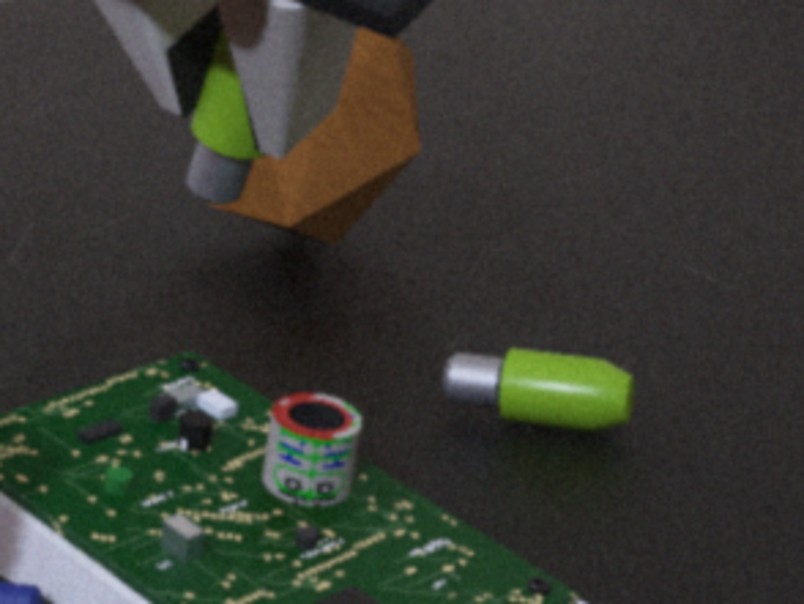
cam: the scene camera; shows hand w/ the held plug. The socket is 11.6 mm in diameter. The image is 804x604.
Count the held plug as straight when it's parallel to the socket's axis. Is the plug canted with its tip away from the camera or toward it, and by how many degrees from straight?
Tip away from the camera, 8°

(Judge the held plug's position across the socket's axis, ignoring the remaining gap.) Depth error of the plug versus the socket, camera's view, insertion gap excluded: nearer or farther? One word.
farther

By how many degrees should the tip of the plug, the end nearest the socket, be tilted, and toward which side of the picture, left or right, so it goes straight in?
10° to the right

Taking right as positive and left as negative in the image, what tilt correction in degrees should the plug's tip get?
10°

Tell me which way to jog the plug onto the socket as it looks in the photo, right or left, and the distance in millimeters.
Right, 26 millimeters
